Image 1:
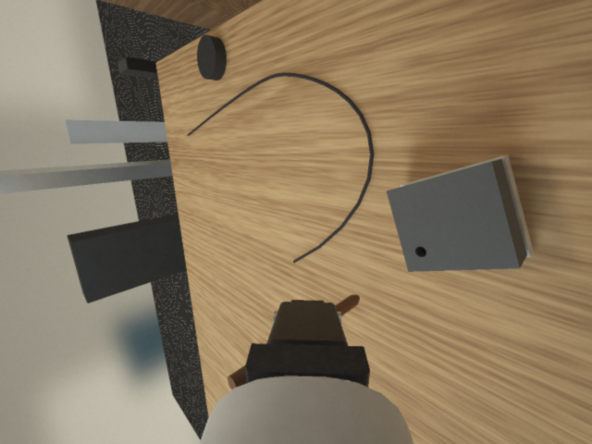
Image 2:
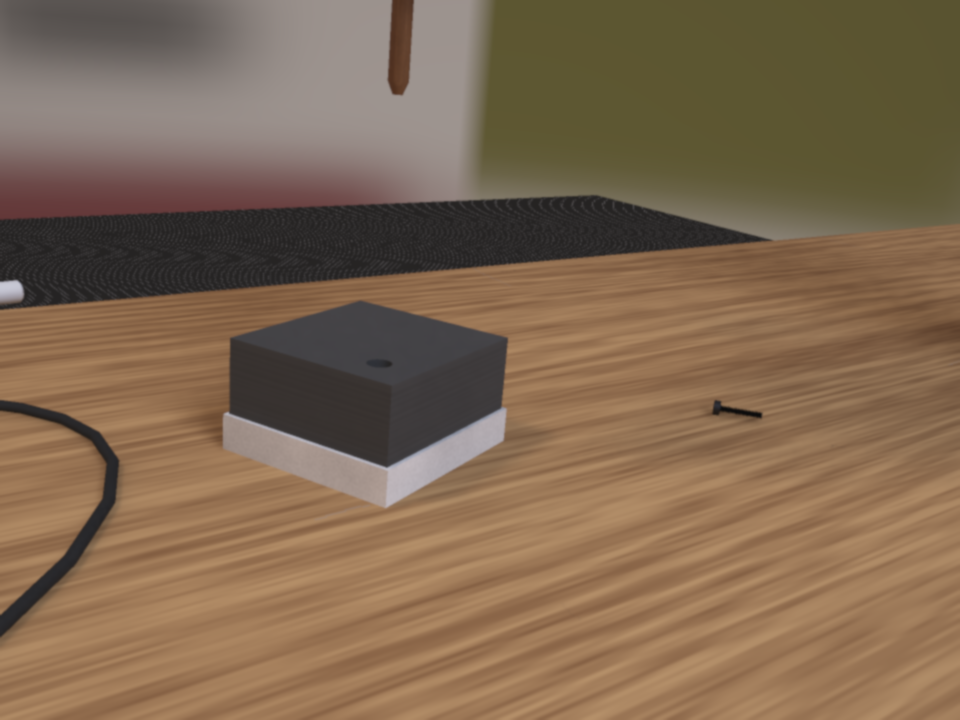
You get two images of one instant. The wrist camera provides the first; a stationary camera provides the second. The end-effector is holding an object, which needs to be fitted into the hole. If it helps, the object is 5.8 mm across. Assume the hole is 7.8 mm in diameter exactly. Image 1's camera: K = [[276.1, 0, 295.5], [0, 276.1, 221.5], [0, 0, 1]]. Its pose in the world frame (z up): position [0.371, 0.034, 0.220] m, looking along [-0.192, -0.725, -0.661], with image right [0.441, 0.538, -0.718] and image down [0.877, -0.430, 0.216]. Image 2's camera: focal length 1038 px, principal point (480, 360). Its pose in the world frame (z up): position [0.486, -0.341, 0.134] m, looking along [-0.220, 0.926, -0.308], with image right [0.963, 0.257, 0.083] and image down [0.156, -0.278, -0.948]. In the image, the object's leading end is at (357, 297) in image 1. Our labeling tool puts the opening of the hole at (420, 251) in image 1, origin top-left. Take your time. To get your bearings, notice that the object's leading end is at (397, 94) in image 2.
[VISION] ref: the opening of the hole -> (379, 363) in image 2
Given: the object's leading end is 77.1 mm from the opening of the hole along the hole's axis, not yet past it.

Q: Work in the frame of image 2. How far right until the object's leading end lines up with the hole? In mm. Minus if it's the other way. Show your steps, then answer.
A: Tip at (397, 94), hole at (379, 363)
Gap along the axis ≈ 77.1 mm
Pushed straight in, it lands at (382, 364)
Its miss has a component of 2.8 px right
Scale that way ≈ 3.41 px/mm
Offset = 2.8 / 3.41 = 0.8 mm
Answer: -0.8
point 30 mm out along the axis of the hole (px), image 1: (400, 265)
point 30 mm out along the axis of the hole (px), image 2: (385, 263)
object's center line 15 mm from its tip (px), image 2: (400, 36)
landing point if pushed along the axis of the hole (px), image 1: (421, 253)
